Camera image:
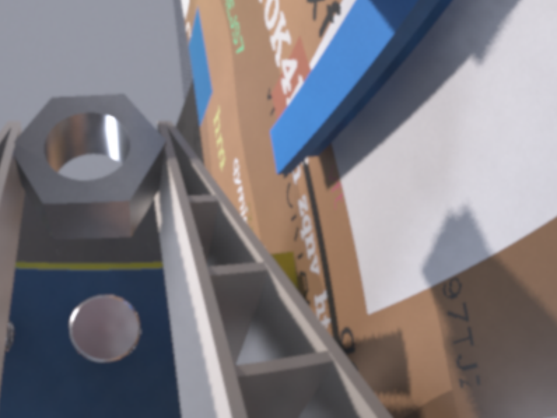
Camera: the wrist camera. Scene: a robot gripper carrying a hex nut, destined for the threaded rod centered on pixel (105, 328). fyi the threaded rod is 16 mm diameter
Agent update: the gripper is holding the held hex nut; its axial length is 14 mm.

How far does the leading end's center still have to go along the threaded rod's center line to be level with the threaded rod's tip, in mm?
Unclear when looking along the axis: about 9 to 22 mm. A look from the side would help.

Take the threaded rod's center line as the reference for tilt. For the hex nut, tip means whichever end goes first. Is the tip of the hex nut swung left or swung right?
It's swung right.

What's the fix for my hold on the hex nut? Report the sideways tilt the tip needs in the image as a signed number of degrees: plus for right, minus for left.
-5°

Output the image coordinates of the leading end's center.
[92, 184]

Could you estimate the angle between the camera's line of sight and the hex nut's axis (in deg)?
34°

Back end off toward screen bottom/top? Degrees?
Toward screen top, 15°

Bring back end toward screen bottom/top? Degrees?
Toward screen bottom, 15°

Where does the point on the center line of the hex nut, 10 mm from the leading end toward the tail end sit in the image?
[88, 156]

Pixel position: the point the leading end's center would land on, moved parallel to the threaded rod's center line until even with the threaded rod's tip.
[92, 208]

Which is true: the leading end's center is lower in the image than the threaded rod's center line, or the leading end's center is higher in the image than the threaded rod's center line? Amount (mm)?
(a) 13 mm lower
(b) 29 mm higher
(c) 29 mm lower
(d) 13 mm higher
b

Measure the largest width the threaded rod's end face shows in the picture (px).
67 px

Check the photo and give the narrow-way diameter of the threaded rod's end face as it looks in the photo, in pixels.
62 px

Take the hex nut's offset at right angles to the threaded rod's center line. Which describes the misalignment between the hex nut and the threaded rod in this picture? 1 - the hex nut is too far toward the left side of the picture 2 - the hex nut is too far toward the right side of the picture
1

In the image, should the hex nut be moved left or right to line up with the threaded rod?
Right

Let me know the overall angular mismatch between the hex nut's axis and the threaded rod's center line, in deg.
16°
